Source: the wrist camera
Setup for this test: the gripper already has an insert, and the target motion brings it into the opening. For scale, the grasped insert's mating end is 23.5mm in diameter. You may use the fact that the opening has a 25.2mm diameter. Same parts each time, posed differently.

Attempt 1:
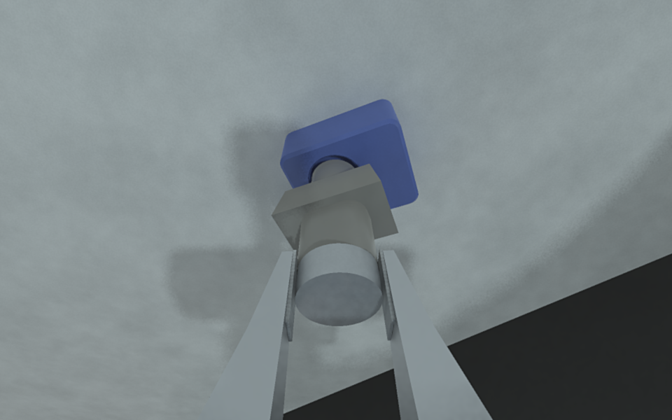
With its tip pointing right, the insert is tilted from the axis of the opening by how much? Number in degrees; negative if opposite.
0
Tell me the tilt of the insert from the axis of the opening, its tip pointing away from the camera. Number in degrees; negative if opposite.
0
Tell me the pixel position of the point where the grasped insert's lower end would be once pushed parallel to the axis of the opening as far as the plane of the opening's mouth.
(335, 177)

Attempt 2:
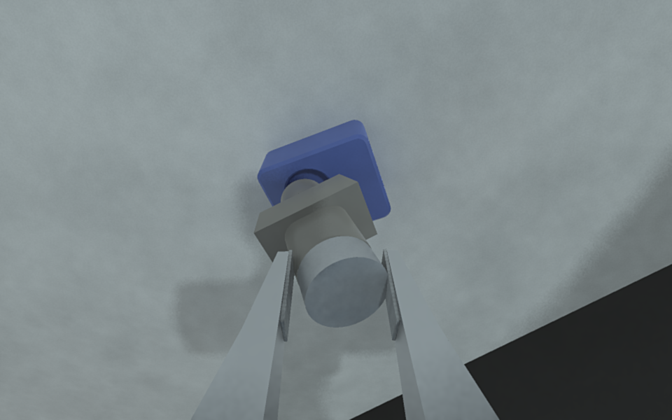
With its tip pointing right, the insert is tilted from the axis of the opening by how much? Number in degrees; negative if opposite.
-15
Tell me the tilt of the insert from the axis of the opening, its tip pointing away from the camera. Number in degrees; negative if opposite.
6
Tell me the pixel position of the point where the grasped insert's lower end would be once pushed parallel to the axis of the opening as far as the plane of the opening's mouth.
(303, 192)

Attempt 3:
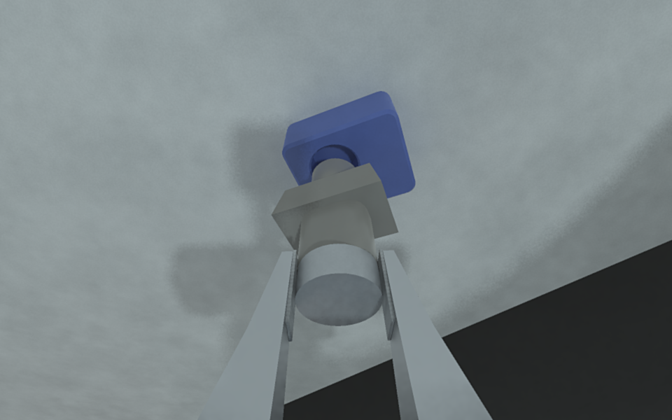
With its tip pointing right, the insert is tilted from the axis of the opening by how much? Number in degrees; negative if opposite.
0
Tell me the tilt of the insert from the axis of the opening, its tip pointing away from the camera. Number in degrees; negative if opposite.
0
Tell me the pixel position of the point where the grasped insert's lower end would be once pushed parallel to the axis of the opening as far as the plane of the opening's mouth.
(334, 167)

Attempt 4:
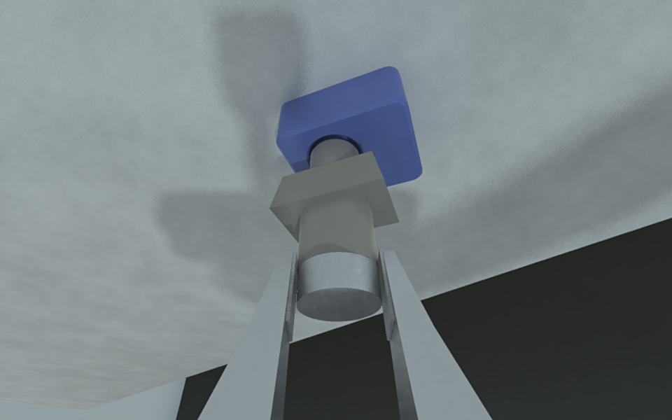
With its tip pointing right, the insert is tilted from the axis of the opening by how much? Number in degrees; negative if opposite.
0
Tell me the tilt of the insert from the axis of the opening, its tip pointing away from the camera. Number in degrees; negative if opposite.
0
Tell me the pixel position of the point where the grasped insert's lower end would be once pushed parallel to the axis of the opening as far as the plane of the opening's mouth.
(334, 157)

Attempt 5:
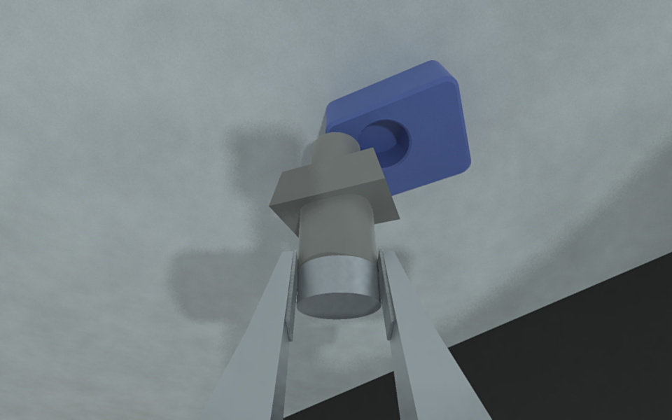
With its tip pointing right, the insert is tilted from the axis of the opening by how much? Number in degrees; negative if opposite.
3
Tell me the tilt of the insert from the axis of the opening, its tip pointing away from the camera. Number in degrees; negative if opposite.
-16
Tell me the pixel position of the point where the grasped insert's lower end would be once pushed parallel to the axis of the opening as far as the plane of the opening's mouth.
(335, 146)
